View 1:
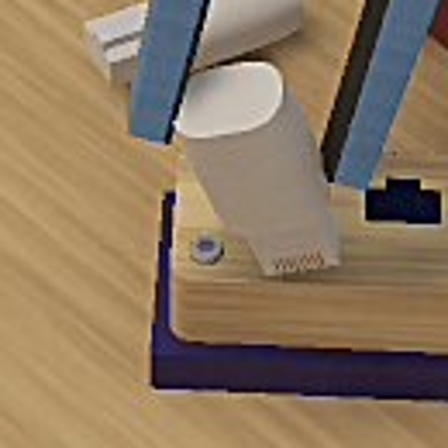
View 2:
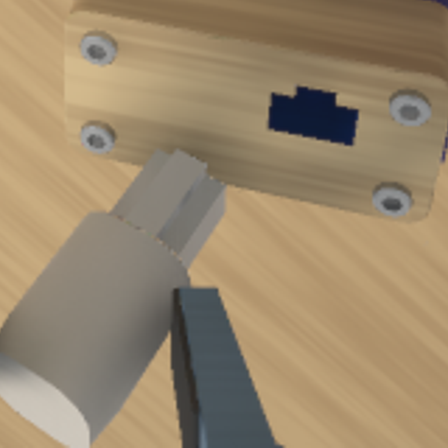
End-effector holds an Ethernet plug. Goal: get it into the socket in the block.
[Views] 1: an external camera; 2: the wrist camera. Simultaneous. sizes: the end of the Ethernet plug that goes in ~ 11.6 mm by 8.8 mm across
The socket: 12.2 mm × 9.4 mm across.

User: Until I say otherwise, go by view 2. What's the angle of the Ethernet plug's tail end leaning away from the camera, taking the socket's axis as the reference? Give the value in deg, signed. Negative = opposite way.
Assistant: 6
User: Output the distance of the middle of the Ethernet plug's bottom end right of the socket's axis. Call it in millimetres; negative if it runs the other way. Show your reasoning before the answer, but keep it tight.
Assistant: Leading end at (191,179), socket at (312,119)
Gap along the axis ≈ 3.2 mm
Pushed straight in, it lands at (195,163)
Its miss has a component of 106.4 px left
Scale that way ≈ 6.99 px/mm
Offset = 106.4 / 6.99 = 15.2 mm
Answer: -15.2
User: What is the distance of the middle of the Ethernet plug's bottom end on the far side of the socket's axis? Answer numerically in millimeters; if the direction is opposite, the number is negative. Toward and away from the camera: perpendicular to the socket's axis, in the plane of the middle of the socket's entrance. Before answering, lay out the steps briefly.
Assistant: View 2: leading end at (191,179), socket at (312,119)
View 1: leading end at (303,253), socket at (403,205)
Let g be the gap along the axis, d the offset away from view 2's camera, and s the offset to the right in view 2
s ≈ -15.2 mm
In view 2 it looks 11.8 mm out along the axis: 0.7 g + 0.71 d + 0.05 s = 11.8
In view 1 it looks -9.4 mm out along the axis: 0.66 g - 0.75 d + 0.04 s = -9.4
Solving: g = 3.2 mm, d = 14.5 mm
Answer: 14.5
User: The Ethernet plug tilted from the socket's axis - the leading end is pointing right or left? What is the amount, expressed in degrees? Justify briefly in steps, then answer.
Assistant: Leading end at (191,179)
30 mm back along its center line: (76,342)
If it were straight, that would be at (147,362)
The difference has a component of 75.0 px left
At about 7.88 px/mm, that's 75.0 / 7.88 = 9.5 mm
Its tail end leans asin(9.5 / 30) = 18° that way, so its leading end points right
Answer: 18° right
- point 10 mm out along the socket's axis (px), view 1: (408,164)
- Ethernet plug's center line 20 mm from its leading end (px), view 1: (265,178)
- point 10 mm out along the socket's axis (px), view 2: (305,173)
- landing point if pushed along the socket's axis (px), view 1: (301,266)
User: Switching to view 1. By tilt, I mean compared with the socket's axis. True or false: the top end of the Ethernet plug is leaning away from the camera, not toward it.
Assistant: False
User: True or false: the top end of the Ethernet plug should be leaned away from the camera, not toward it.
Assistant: True
